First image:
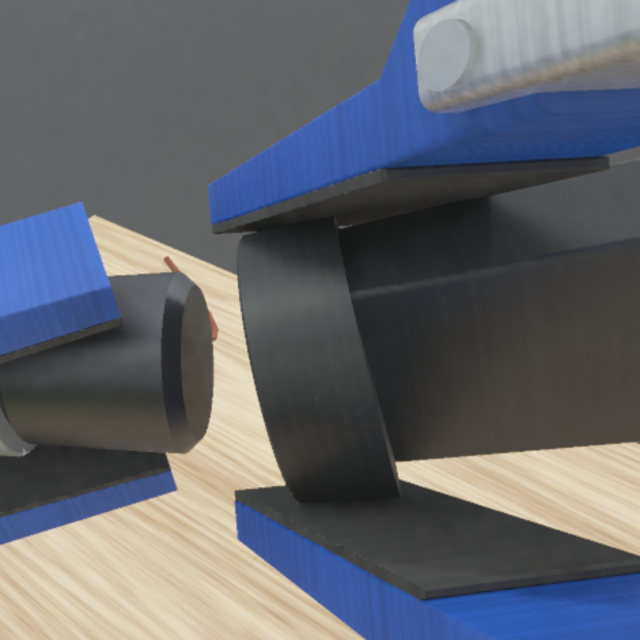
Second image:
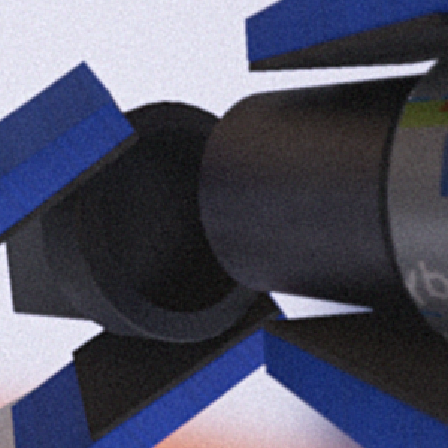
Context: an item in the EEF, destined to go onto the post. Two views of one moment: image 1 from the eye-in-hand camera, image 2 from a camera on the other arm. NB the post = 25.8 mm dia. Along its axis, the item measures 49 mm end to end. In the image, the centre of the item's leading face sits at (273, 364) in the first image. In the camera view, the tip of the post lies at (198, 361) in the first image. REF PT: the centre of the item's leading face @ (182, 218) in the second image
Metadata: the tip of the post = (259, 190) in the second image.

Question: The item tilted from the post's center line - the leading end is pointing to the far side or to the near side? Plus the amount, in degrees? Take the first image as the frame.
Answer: Far side, 1.5 degrees
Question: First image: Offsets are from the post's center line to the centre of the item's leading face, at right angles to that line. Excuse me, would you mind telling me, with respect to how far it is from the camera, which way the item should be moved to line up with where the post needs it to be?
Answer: Farther from the camera
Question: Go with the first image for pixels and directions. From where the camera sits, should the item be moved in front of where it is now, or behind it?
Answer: behind
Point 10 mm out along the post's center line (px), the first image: (274, 362)
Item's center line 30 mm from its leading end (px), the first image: (568, 319)
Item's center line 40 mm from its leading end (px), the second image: (52, 233)
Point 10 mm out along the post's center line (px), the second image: (204, 189)
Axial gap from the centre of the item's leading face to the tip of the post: 10 mm
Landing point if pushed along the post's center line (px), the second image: (239, 222)
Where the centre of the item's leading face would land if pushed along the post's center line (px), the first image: (190, 364)
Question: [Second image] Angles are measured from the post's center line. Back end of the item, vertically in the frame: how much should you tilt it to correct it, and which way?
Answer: 6.7°, up
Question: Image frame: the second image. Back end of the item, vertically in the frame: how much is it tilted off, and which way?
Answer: 6.7°, down
